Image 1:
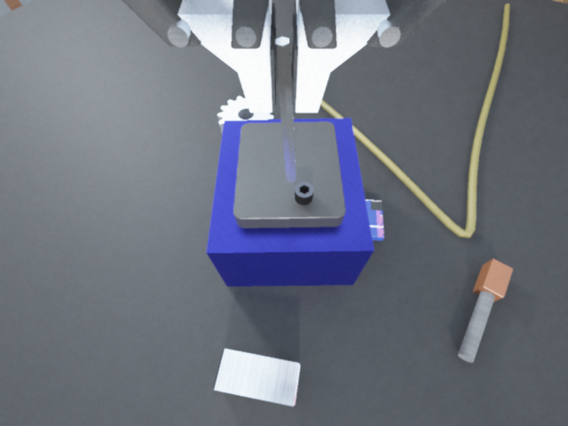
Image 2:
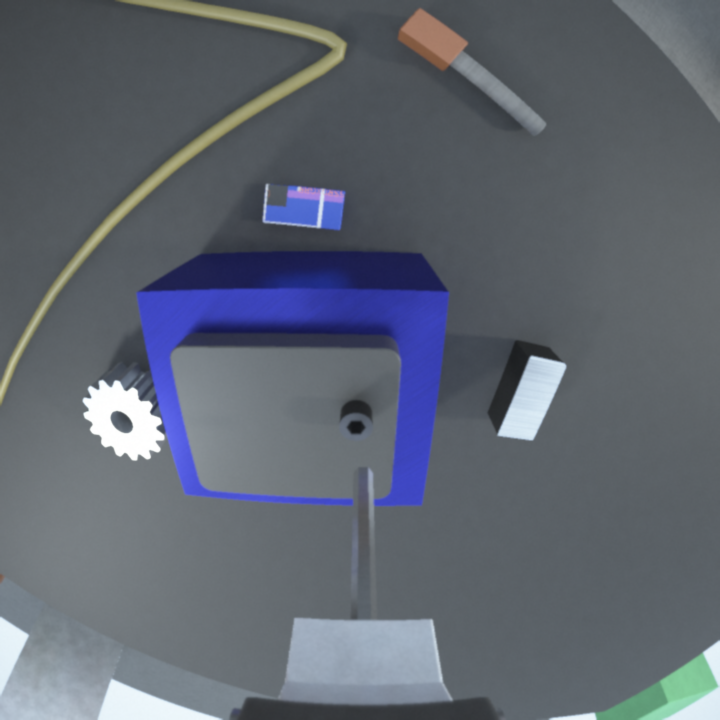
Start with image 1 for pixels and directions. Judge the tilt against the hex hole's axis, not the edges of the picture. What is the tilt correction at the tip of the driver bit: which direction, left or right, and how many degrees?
Left, 2.5°
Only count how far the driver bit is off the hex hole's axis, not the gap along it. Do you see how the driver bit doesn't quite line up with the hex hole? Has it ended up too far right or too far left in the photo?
It's ended up too far left.
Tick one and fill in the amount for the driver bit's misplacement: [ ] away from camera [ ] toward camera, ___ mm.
Toward camera, 2.5 mm
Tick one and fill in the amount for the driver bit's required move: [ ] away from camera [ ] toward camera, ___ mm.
Away from camera, 2.5 mm
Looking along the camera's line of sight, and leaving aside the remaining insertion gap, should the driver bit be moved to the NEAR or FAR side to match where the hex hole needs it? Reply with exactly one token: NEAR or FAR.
FAR
